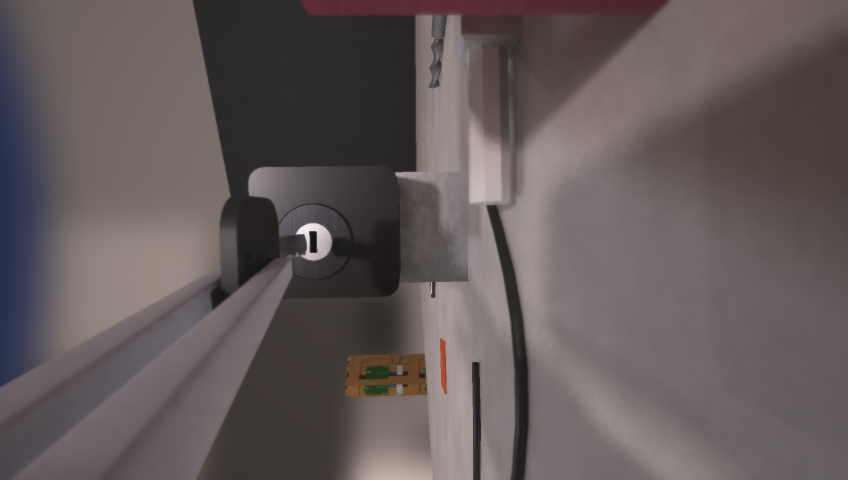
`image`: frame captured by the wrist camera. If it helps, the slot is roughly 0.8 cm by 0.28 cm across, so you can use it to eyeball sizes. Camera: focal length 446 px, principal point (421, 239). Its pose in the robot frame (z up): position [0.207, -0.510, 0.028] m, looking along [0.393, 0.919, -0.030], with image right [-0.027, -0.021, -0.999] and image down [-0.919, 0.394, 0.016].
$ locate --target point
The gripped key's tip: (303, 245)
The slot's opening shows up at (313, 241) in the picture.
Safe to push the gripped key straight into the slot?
Yes. It's lined up and straight, so slide it straight in.

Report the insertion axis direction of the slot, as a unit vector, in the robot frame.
[0.45, 0.89, 0.00]

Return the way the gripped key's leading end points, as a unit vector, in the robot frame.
[0.44, 0.90, -0.02]

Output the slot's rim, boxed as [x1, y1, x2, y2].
[309, 230, 317, 252]

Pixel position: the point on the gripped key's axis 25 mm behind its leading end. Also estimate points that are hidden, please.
(280, 251)

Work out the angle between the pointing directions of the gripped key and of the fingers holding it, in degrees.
12.8

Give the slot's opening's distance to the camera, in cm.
16.9 cm

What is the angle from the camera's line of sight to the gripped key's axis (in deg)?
14.5

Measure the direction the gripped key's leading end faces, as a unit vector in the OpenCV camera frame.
[-0.01, -0.05, 1.00]

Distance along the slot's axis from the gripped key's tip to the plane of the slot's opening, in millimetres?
Hard to tell from nearly end-on: roughly 8 to 25 mm. A look from the side would settle it.

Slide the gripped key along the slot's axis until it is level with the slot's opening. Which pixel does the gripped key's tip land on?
(313, 241)

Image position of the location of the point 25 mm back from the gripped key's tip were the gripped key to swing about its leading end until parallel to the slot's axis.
(282, 252)
